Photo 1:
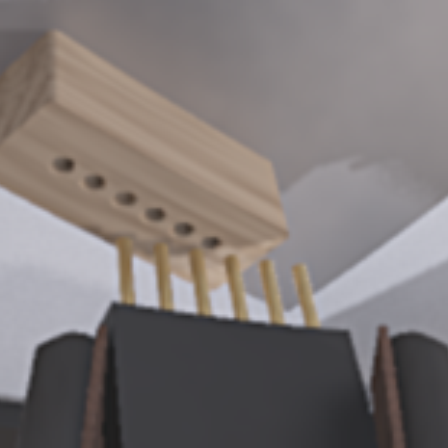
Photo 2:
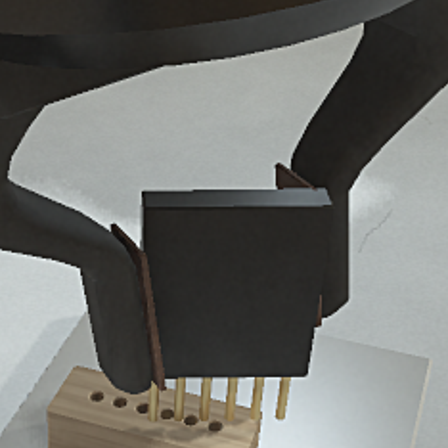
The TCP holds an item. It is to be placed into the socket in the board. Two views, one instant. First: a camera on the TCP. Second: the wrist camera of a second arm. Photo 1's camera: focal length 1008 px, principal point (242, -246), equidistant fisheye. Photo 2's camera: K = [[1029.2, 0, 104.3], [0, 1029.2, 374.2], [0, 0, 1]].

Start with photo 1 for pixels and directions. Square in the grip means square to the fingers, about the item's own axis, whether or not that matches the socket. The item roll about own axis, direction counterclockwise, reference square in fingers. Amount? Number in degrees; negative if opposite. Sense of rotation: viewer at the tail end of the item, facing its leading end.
-23
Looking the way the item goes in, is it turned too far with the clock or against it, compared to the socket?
Against it
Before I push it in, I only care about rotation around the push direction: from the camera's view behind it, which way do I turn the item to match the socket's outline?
Clockwise
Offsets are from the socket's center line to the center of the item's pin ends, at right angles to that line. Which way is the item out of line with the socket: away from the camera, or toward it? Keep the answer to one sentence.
It is out of line away from the camera.
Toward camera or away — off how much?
6.5 mm away from the camera.
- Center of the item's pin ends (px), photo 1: (213, 256)
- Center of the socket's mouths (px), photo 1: (139, 208)
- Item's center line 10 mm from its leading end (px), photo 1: (227, 342)
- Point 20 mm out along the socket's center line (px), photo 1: (159, 395)
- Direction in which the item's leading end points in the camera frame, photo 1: [-0.14, -0.39, 0.91]
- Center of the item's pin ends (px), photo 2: (216, 417)
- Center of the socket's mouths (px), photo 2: (154, 410)
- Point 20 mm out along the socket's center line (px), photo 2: (160, 292)
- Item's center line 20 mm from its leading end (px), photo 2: (227, 297)
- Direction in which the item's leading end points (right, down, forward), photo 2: [0.00, 0.78, 0.63]
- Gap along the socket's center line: 1.5 mm
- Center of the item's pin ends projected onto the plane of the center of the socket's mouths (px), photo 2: (215, 425)
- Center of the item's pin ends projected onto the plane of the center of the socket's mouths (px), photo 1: (211, 244)
